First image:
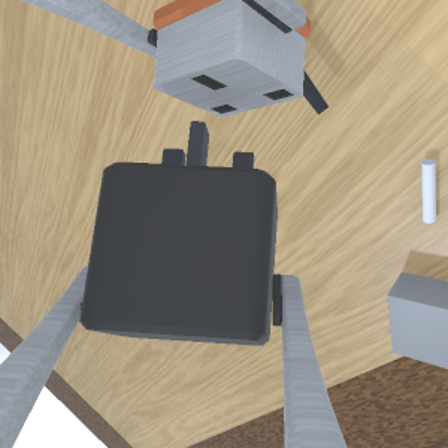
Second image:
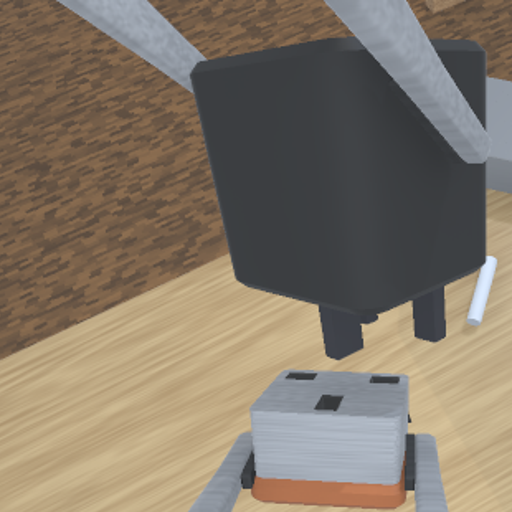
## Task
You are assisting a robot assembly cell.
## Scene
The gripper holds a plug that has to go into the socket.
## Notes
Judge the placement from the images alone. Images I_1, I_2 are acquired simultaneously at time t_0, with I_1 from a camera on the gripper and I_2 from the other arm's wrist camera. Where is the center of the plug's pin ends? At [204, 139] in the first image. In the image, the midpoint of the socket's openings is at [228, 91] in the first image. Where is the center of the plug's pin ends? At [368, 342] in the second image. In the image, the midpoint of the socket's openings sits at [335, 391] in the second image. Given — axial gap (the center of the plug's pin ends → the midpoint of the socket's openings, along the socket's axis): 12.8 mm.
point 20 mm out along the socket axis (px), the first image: [224, 159]

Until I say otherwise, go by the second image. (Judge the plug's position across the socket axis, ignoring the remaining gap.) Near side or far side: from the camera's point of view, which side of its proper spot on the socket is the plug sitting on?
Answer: Near side
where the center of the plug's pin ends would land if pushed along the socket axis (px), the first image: [207, 97]
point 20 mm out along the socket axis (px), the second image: [333, 310]
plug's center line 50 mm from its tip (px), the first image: [186, 308]
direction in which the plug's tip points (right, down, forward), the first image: [0.07, -0.97, 0.24]
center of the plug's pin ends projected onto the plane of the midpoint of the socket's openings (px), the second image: [369, 393]

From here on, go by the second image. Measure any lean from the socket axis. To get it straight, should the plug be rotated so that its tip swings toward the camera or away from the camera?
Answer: Toward the camera

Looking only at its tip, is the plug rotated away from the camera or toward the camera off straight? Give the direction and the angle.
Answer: Away from the camera, 6°

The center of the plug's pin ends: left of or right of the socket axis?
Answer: right

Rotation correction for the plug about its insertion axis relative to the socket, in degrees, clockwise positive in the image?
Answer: -37

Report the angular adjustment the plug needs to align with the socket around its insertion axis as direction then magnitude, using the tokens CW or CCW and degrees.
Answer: CCW 37
